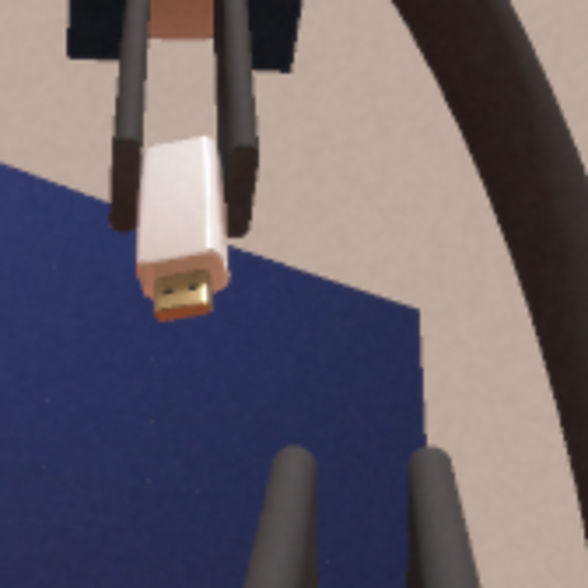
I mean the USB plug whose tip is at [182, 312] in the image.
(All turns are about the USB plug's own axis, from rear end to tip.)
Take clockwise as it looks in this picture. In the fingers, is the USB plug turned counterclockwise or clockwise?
counterclockwise
